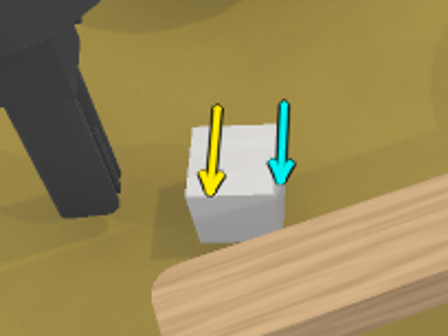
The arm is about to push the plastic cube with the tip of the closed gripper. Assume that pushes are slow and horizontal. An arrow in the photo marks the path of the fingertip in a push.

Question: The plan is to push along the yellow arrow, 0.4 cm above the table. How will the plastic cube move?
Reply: It slides, and turns counterclockwise by about 30° (seen from above).
